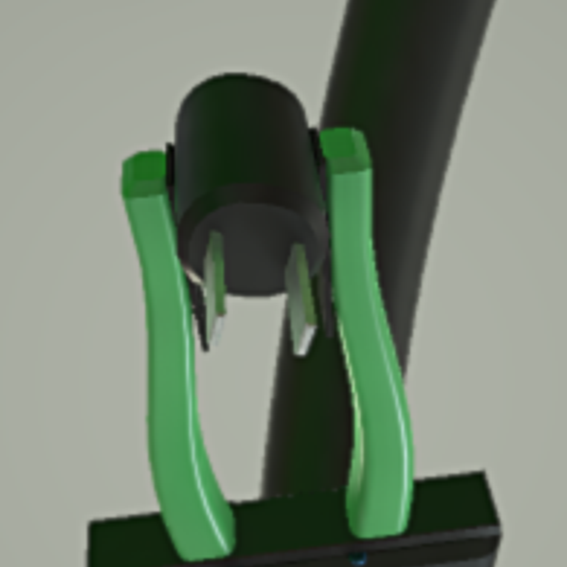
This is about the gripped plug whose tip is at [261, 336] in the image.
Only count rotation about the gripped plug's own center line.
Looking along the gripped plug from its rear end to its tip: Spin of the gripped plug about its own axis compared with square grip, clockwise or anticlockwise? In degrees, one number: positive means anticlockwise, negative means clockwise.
+18
